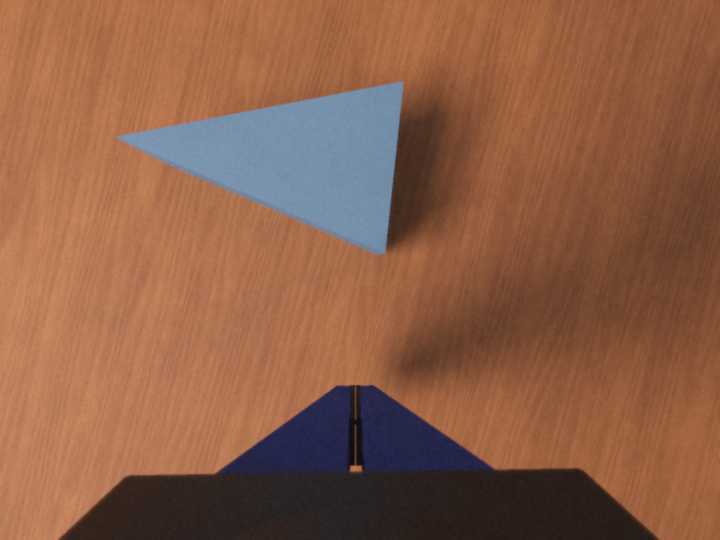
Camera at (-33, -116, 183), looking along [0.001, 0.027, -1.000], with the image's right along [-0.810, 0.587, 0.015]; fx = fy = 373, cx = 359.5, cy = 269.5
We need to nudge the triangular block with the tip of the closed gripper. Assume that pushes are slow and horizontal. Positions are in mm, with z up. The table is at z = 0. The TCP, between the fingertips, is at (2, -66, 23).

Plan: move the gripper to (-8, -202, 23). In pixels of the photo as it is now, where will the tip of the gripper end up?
(186, 133)

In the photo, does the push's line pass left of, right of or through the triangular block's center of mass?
Left of it

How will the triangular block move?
It slides, and turns clockwise by about 25° (seen from above).

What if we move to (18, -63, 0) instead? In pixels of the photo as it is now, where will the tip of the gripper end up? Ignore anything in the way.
(332, 409)

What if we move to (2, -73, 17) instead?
(345, 385)

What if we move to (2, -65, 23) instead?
(356, 405)
